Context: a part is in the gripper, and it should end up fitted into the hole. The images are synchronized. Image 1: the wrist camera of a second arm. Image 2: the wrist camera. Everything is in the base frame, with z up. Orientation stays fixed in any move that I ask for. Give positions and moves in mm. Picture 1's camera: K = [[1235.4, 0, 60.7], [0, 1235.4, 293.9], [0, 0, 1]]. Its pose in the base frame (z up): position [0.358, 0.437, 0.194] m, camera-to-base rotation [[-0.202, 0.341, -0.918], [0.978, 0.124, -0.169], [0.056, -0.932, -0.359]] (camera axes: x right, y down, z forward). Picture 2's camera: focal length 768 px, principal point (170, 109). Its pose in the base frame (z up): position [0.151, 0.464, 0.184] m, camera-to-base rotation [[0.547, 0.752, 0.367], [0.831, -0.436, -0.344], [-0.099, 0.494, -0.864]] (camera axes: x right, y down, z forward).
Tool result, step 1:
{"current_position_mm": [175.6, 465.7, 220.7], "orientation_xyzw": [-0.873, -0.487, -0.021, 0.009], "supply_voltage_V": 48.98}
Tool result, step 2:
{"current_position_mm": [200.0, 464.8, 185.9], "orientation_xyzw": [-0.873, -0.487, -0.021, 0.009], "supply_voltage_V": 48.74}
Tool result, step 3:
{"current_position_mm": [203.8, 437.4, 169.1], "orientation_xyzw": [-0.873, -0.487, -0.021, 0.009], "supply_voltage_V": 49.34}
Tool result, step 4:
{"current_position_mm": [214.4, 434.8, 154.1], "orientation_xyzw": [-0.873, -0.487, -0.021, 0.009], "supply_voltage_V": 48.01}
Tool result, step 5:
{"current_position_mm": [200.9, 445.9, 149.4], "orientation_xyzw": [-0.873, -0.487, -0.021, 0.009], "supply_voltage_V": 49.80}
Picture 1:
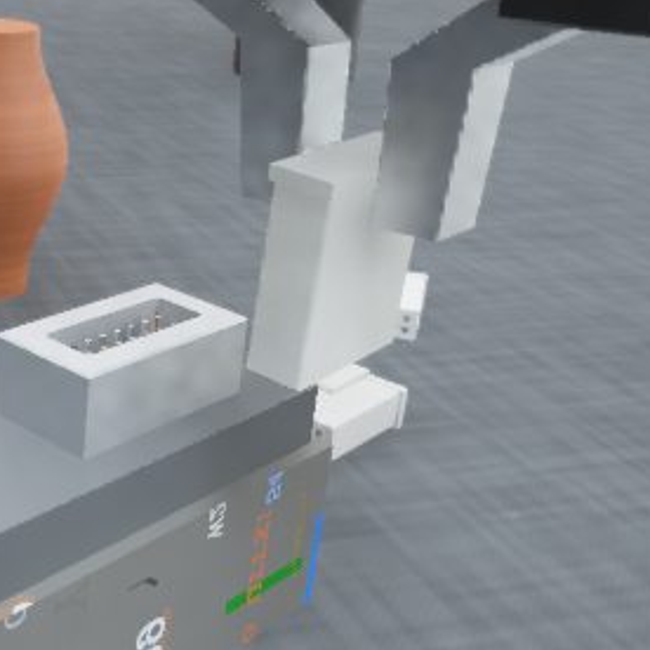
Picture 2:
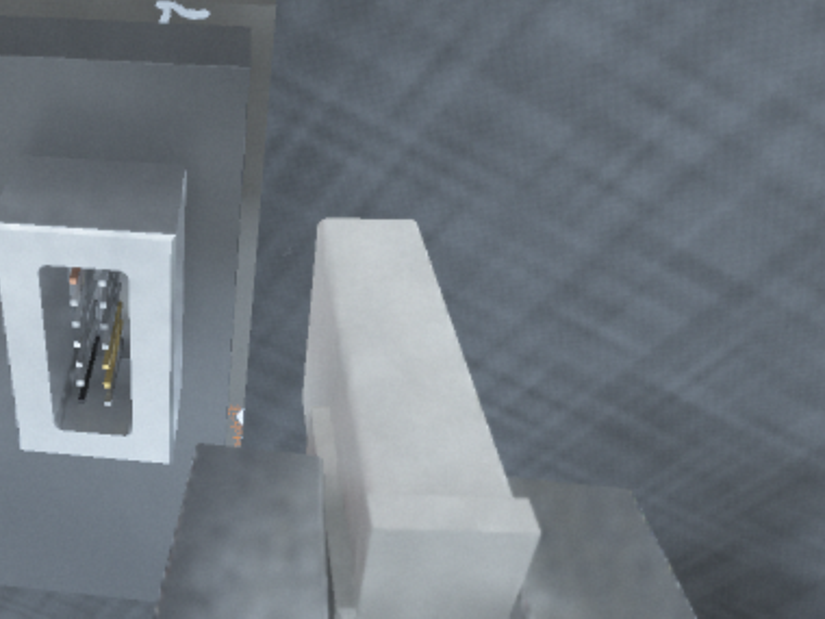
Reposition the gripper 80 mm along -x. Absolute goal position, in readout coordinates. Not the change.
[120.9, 445.9, 149.4]
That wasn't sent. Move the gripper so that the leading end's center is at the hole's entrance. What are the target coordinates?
[194.8, 418.4, 147.7]
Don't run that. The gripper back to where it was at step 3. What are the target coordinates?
[203.8, 437.4, 169.1]
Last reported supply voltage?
49.80 V
